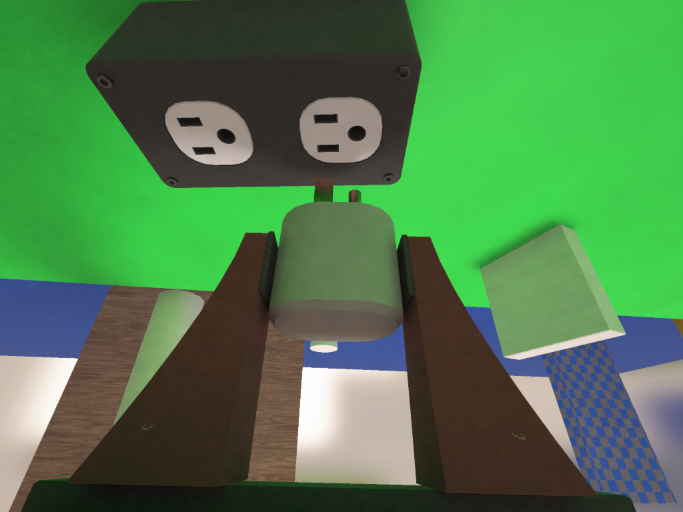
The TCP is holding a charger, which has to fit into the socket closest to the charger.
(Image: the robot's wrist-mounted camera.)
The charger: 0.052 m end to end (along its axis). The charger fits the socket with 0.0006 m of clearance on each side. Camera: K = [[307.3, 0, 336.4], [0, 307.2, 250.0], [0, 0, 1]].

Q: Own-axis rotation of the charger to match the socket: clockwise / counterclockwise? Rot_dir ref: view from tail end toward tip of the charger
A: Counterclockwise
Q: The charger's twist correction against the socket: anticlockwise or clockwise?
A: The twist correction is anticlockwise.
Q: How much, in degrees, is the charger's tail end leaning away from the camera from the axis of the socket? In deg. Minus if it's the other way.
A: -1.5
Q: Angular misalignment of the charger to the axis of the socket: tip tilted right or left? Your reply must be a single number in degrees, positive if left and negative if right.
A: -0.4
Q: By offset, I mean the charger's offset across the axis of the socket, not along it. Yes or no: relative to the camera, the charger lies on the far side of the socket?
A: Yes
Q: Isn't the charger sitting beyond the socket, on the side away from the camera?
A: Yes
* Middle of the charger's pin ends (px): [338, 192]
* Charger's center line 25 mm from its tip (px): [337, 248]
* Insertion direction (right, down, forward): [0.01, -0.84, 0.54]
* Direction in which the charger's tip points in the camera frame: [0.02, -0.83, 0.56]
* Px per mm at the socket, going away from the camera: 2.3
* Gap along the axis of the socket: 18.0 mm
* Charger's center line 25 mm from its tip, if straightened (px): [338, 249]
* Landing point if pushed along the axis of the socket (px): [339, 159]
